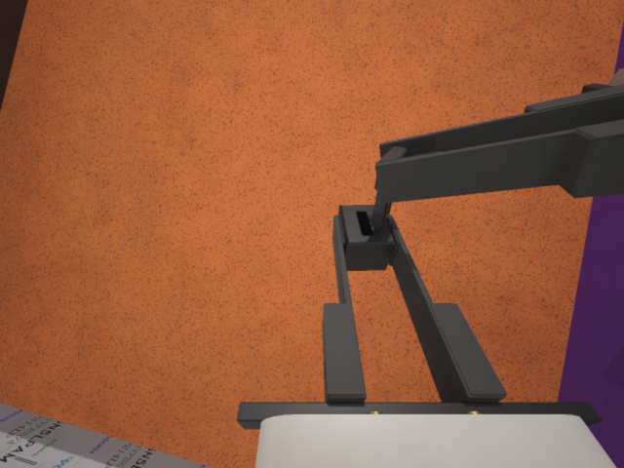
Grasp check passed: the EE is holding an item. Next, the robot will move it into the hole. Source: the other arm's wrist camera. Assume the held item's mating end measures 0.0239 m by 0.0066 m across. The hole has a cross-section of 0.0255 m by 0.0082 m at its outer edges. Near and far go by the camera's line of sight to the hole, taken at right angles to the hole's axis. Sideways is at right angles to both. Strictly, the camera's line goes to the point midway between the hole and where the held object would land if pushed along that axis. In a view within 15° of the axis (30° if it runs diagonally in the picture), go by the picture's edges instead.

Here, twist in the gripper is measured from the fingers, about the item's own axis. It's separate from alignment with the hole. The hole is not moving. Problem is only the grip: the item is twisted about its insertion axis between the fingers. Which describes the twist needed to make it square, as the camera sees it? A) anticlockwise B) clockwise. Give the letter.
A
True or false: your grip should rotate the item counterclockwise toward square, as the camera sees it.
True
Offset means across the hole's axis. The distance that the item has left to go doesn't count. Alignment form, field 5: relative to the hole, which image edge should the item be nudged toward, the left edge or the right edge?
Left edge
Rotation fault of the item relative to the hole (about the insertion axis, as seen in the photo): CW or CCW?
CW
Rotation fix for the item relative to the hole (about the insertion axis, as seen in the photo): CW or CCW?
CCW
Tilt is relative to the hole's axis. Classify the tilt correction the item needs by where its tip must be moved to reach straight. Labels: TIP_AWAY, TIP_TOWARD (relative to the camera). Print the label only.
TIP_AWAY
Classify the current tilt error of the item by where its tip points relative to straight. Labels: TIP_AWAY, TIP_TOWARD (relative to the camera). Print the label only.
TIP_TOWARD
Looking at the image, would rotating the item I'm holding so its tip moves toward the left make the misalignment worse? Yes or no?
No
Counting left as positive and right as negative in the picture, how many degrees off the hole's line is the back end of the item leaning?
3.8°
